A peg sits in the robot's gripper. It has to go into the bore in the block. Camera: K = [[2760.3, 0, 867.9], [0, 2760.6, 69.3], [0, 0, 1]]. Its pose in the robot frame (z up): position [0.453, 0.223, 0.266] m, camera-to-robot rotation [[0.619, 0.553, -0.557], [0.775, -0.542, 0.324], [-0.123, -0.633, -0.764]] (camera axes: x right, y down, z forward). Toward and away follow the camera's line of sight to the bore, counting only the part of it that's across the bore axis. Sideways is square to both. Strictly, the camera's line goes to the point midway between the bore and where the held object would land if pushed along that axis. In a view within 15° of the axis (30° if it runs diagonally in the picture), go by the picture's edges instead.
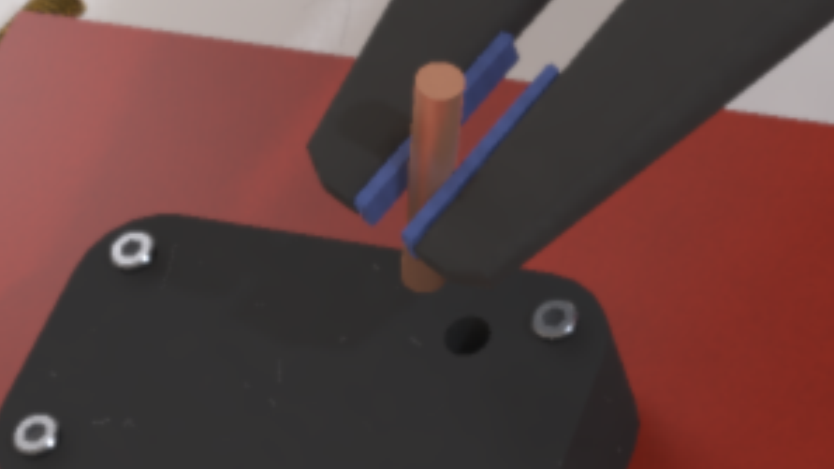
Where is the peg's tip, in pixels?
[423, 274]
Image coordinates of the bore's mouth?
[467, 335]
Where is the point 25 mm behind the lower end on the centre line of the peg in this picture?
[438, 96]
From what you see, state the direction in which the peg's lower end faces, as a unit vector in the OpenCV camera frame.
[-0.17, 0.65, 0.74]
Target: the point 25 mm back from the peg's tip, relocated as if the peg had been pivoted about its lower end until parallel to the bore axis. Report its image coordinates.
[350, 102]
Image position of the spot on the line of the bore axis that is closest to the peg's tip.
[447, 288]
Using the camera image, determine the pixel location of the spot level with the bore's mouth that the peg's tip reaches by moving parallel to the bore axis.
[444, 322]
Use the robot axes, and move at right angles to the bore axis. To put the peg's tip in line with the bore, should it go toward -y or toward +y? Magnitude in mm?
+y, 0.8 mm
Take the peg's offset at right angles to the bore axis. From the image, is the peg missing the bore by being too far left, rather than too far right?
Yes
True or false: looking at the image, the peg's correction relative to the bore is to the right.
True
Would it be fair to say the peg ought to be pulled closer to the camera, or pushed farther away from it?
pulled
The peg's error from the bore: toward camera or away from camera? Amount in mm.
Away from camera, 2.5 mm.
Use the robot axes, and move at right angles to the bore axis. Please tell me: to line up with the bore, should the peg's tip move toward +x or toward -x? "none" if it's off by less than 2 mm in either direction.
+x
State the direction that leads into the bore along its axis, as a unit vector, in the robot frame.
[0.00, 0.00, -1.00]
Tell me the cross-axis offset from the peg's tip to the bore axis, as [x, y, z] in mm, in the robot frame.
[2.8, 0.8, 0.0]
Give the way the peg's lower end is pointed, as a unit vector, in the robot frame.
[-0.16, -0.25, -0.96]
